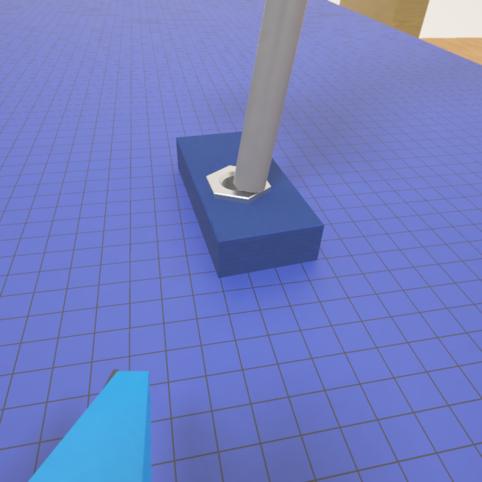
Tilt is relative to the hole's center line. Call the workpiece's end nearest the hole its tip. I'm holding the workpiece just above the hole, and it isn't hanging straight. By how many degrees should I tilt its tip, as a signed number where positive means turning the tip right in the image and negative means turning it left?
8°
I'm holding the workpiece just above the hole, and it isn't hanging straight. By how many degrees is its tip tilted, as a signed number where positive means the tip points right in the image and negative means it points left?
-8°
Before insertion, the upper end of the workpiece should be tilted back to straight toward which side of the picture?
Left
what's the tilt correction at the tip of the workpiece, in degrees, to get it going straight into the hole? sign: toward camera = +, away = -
-5°
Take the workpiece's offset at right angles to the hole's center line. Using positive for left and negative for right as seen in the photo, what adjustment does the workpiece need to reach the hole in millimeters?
+5.0 mm
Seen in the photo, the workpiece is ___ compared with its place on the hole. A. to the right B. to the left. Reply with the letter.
A
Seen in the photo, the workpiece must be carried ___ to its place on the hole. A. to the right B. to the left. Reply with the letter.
B
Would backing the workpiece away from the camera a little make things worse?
No
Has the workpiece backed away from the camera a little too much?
No
